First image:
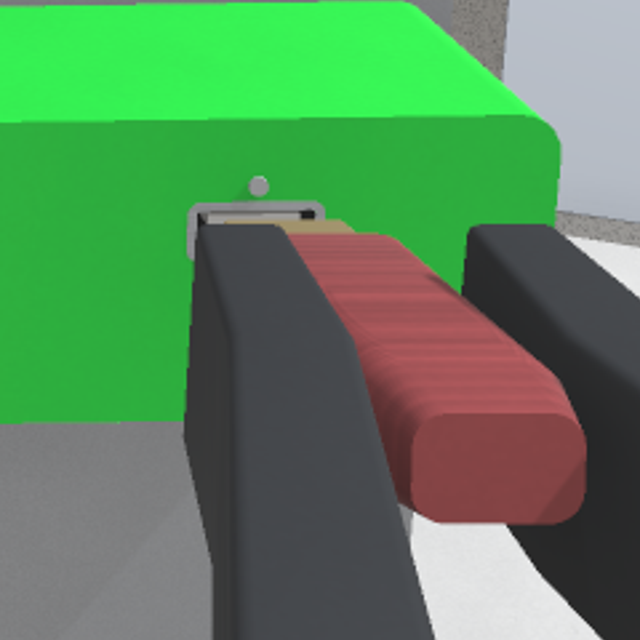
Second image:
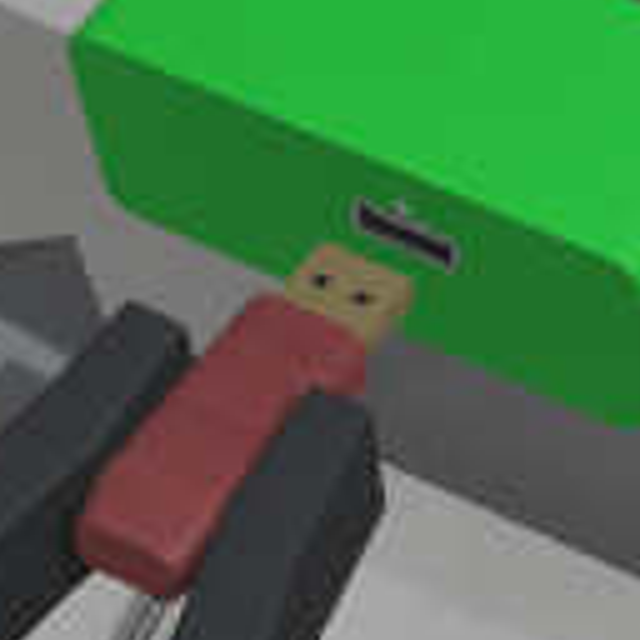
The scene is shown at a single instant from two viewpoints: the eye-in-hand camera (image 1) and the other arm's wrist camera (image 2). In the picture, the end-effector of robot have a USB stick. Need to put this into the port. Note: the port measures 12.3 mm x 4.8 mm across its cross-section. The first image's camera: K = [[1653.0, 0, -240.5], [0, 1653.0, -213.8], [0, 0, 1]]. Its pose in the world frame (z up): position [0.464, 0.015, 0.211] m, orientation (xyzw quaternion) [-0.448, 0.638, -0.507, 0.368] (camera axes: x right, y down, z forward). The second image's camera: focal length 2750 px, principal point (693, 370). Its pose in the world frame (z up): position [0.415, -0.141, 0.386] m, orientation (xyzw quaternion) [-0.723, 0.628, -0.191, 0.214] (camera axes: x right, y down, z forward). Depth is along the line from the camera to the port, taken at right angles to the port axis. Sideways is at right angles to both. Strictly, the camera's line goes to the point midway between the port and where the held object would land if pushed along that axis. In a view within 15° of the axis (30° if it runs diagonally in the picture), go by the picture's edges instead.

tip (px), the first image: (282, 242)
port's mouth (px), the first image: (255, 231)
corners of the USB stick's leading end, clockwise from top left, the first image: (222, 219), (343, 219), (342, 264), (221, 264)
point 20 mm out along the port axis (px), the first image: (318, 334)
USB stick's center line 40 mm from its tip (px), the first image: (451, 419)
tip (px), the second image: (367, 271)
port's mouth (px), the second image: (405, 235)
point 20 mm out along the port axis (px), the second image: (315, 363)
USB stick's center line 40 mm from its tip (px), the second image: (169, 510)
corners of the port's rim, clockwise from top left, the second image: (358, 203), (450, 242), (453, 267), (362, 227)
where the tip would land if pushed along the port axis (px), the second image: (404, 219)
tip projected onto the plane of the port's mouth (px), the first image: (258, 203)

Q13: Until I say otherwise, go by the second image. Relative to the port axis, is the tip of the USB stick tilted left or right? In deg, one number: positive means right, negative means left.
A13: 4

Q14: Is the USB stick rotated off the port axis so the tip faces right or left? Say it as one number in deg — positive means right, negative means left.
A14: 4

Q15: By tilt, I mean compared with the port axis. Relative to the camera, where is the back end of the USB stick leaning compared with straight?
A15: Toward the camera

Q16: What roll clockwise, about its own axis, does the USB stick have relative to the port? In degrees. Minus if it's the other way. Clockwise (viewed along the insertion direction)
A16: 1

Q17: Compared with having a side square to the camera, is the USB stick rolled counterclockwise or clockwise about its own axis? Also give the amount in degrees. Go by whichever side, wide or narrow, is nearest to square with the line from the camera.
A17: counterclockwise, 25°

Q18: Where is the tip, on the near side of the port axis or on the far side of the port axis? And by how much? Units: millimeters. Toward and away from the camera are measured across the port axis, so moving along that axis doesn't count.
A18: near side, 3 mm

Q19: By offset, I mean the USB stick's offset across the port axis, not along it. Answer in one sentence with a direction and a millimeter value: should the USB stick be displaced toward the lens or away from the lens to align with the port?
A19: It should be displaced 3 mm away from the lens.
